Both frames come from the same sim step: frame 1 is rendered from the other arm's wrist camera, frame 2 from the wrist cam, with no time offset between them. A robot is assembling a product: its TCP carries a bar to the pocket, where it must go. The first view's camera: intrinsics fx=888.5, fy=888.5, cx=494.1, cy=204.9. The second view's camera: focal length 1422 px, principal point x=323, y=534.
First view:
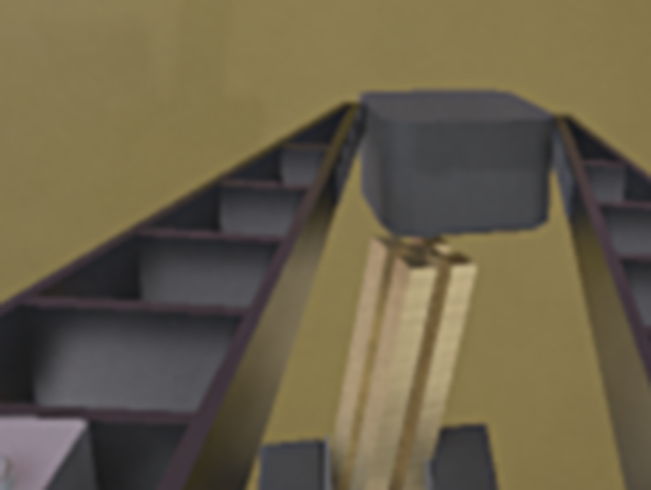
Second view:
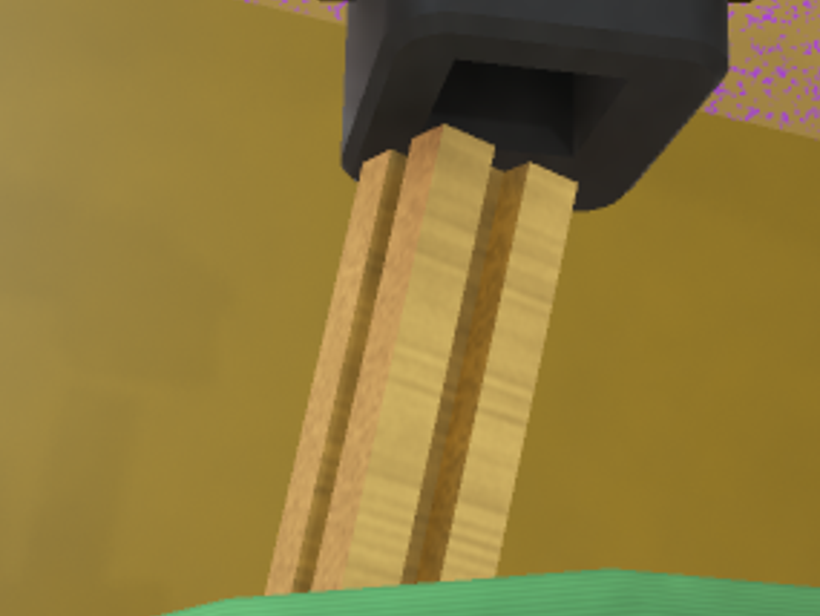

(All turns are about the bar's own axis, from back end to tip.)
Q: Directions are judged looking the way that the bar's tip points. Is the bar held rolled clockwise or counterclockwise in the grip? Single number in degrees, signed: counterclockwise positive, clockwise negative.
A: -26
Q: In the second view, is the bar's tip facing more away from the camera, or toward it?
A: away
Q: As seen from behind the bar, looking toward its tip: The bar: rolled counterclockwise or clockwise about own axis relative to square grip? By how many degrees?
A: clockwise, 26°
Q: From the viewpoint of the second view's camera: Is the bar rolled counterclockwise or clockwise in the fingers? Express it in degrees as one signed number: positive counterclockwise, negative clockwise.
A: -26
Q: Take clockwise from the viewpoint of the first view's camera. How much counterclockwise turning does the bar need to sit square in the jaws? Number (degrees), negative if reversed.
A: -26
